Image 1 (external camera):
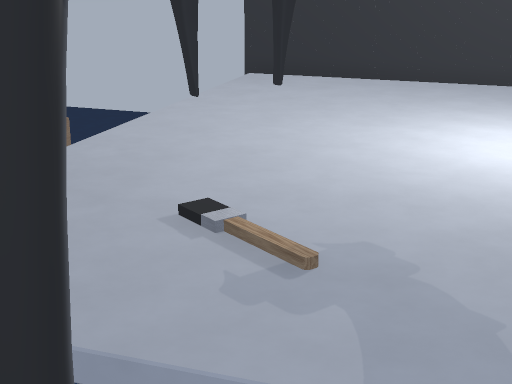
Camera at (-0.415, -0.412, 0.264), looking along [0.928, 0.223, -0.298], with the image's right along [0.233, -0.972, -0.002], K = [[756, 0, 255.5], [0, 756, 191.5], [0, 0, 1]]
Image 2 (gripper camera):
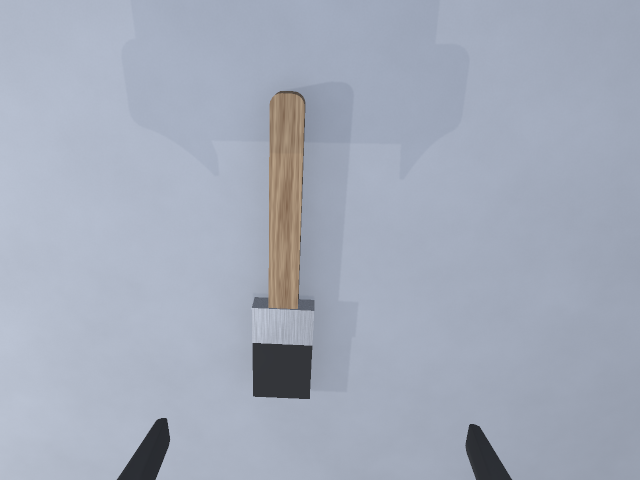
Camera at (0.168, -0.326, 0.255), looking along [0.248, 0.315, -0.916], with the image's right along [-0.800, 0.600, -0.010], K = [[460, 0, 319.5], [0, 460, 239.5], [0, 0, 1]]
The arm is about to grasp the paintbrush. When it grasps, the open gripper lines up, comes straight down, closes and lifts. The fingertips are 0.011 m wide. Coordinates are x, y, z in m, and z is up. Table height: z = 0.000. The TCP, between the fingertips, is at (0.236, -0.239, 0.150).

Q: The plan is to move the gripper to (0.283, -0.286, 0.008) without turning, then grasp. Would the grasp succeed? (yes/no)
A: no

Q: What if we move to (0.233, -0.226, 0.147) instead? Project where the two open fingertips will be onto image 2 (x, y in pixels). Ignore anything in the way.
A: (206, 444) and (492, 449)
